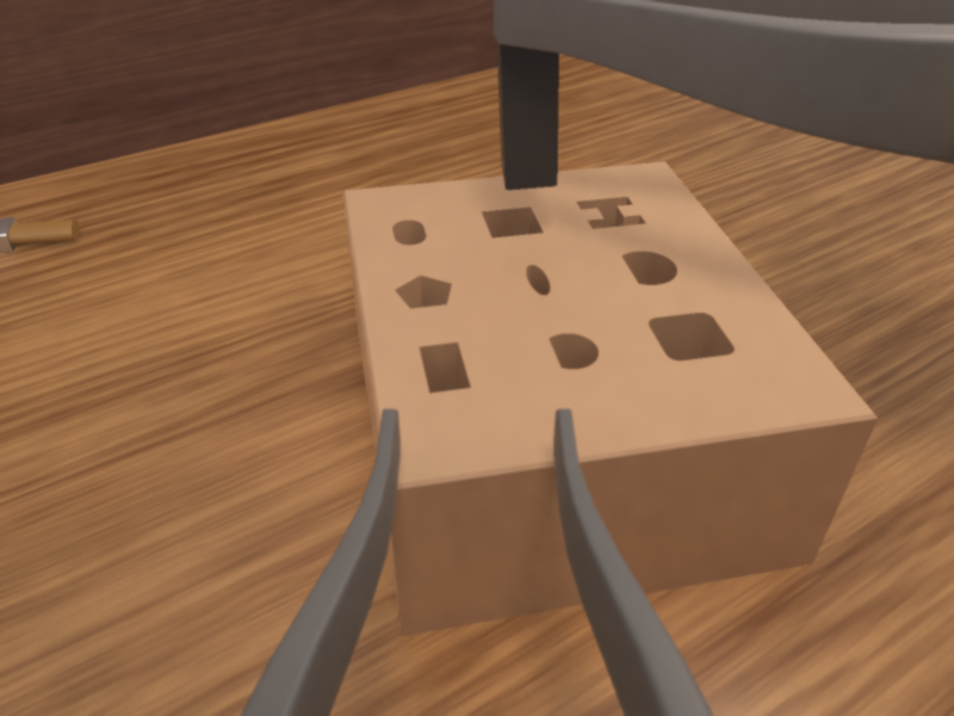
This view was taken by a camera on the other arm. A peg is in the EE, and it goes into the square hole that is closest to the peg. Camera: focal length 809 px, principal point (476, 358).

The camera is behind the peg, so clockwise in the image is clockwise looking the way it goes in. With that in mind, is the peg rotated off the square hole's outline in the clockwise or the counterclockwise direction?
It's rotated off in the clockwise direction.

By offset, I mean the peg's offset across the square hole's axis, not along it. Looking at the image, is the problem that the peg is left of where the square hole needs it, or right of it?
It's right of it.

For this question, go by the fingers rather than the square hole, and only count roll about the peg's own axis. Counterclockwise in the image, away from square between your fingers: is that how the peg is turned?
Yes

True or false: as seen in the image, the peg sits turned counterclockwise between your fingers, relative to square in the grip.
True

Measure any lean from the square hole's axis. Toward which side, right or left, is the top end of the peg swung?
left

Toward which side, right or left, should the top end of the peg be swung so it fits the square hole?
right

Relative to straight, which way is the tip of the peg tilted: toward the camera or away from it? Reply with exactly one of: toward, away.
away

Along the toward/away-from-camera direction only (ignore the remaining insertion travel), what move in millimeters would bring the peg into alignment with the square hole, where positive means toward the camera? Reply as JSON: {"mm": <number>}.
{"mm": -5}
